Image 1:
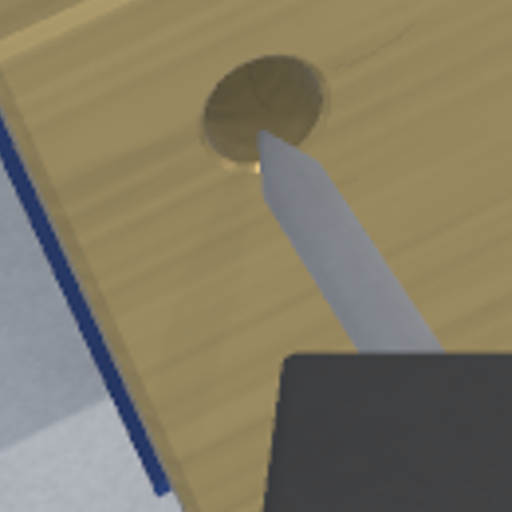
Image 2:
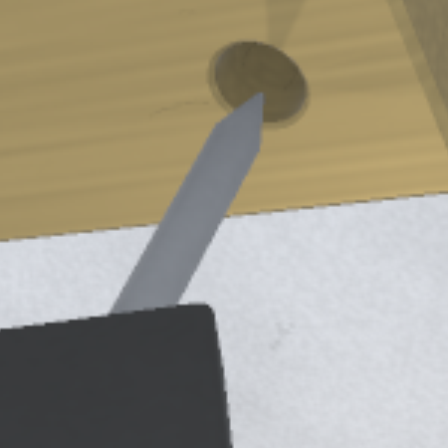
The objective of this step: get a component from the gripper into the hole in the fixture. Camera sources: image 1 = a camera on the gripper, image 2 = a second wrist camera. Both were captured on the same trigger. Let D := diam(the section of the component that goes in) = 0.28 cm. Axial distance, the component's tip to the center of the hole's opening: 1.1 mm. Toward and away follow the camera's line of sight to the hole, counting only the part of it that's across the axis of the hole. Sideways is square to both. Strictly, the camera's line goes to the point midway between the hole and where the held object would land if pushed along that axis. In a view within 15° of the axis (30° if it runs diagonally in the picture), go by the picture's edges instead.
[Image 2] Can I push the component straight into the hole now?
Yes. It's lined up and straight, so guide it straight in.
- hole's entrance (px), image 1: (265, 114)
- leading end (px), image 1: (262, 134)
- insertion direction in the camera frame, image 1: [-0.40, -0.43, 0.81]
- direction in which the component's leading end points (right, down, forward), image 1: [-0.41, -0.41, 0.82]
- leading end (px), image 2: (260, 95)
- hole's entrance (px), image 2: (258, 85)
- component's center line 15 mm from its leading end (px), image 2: (167, 265)
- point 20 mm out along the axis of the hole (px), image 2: (130, 308)
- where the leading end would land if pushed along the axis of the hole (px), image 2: (266, 84)
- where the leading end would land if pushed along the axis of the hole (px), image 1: (253, 120)
